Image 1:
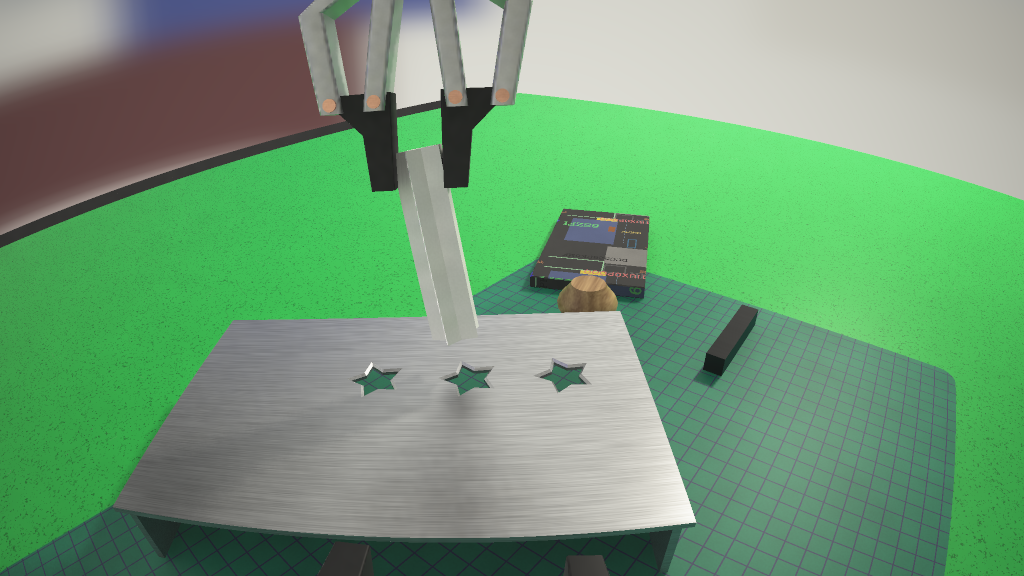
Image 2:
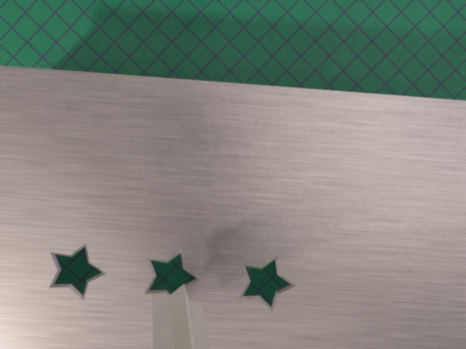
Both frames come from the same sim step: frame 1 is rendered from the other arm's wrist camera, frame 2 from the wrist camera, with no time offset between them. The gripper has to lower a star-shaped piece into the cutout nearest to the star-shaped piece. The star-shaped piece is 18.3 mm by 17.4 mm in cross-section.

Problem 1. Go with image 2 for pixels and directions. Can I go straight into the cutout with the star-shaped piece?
No. Swing the star-shaped piece's back end 11 degrees left and 9 degrees towards the camera, pivoting on its tip. Shift the star-shaped piece 4.5 mm left and 4.2 mm towards the camera. Then guide it straight in.
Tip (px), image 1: (457, 335)
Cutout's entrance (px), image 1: (469, 377)
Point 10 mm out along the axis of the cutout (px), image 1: (467, 355)
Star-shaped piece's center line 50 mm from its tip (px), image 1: (428, 202)
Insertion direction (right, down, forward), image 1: [0.02, 0.88, 0.47]
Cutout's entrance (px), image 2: (170, 277)
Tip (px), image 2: (174, 307)
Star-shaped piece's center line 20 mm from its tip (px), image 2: (177, 344)
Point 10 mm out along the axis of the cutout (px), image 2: (167, 286)
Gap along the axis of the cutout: 15.8 mm
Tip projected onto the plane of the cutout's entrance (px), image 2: (179, 291)
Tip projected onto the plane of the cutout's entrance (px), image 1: (460, 369)

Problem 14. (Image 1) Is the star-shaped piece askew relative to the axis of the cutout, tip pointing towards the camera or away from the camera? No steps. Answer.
Towards

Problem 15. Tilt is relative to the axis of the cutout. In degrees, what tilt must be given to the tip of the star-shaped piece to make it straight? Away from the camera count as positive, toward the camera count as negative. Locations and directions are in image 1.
+12°
